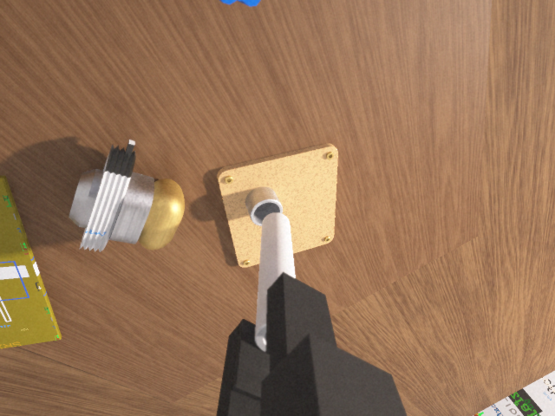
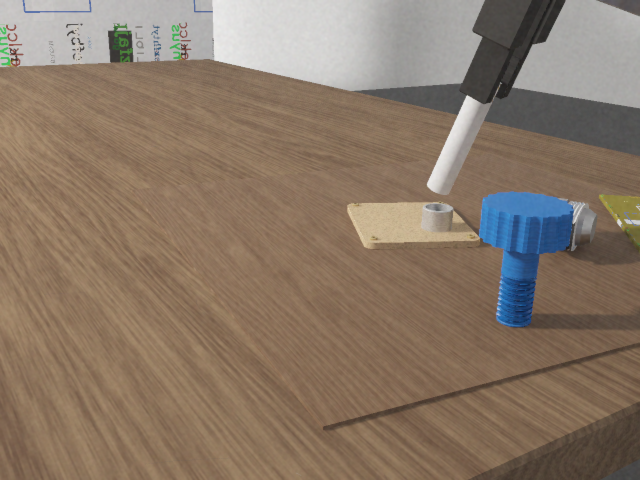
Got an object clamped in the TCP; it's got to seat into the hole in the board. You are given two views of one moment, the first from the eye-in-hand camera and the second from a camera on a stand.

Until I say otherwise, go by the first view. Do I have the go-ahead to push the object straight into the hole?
Not yet. Swing the object's rear end 11° to the right and 18° further from the camera, pivoting on its tip. Shift the object 2 mm to the left and 2 mm further from the camera. Then slide it straight in.

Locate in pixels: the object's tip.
(275, 224)

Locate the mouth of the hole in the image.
(266, 213)

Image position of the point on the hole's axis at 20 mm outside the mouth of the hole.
(277, 237)

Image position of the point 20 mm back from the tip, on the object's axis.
(276, 246)

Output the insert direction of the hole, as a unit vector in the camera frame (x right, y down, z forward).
[-0.30, -0.58, 0.75]

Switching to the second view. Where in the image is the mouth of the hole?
(438, 207)

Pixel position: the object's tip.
(438, 188)

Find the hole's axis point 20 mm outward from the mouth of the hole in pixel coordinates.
(440, 175)

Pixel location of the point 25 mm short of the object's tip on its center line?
(454, 152)

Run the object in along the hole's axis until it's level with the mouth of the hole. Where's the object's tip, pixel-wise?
(436, 208)

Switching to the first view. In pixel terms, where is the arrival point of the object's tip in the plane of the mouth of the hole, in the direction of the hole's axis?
(269, 210)

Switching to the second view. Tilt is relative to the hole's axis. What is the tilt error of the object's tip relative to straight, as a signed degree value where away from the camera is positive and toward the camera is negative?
+10°

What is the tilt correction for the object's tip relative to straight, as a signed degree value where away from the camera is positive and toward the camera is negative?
-10°

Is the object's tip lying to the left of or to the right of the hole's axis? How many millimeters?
1 mm left
